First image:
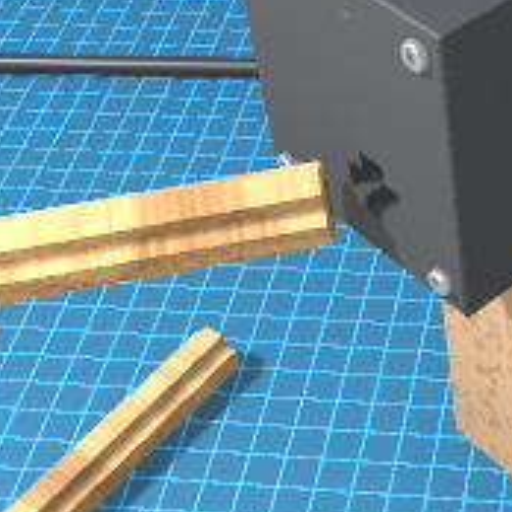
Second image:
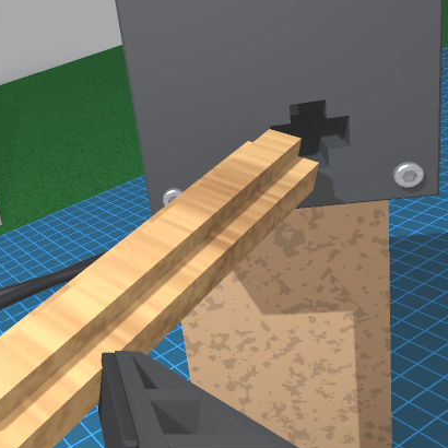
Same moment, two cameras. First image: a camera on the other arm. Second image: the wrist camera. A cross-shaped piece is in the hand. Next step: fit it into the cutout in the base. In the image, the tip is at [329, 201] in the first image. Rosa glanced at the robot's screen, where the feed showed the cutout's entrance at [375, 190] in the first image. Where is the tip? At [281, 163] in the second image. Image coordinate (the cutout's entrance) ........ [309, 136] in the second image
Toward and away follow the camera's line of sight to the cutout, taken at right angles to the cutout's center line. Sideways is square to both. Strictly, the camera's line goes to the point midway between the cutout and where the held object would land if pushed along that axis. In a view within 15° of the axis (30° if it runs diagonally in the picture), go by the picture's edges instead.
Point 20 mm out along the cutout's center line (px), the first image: [281, 249]
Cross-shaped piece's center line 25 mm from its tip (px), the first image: [185, 227]
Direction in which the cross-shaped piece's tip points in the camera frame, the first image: [0.98, -0.18, 0.07]
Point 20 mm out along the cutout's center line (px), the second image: [332, 176]
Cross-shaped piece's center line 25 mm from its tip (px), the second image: [210, 226]
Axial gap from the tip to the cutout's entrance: 5.8 mm
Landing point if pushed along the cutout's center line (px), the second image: [277, 152]
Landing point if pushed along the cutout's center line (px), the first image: [355, 185]
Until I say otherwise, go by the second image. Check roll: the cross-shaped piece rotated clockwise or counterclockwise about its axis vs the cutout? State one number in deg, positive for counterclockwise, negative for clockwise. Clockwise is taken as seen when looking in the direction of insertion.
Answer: -13.3
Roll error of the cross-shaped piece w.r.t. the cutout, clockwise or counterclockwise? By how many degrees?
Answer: 13.3° clockwise
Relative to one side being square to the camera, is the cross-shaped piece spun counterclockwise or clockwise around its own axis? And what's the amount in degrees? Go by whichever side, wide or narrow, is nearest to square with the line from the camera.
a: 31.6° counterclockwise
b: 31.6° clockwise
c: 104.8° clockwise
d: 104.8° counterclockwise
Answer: a
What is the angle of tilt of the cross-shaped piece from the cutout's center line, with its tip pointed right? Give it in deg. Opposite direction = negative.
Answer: 32.8
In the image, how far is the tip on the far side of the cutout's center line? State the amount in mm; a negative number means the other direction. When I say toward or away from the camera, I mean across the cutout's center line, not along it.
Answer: 0.6
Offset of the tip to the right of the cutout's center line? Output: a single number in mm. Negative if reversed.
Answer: -6.5
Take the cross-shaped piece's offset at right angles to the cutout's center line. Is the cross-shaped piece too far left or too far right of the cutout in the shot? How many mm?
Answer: Left, 6.5 mm
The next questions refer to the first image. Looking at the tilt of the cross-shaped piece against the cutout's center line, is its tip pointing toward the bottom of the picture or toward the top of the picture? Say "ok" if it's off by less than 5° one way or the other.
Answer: Down
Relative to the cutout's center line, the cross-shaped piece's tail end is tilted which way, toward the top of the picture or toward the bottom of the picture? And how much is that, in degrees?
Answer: 21.7° up
